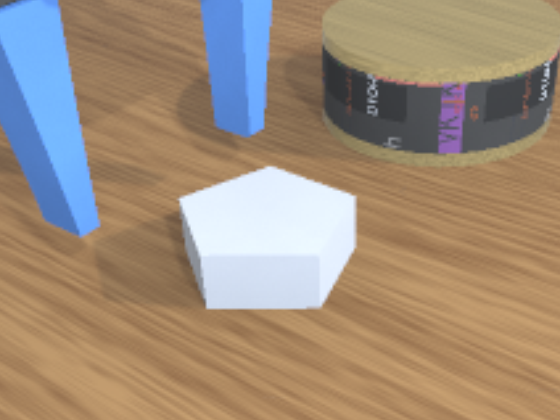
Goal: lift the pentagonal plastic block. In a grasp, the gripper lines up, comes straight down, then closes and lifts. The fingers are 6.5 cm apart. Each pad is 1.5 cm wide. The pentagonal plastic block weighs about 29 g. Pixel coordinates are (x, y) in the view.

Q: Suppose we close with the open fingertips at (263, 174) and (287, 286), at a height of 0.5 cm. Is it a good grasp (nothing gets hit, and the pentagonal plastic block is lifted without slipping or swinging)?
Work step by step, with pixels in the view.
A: Way in: a finger hits the pentagonal plastic block at (307, 246).
Answer: No.
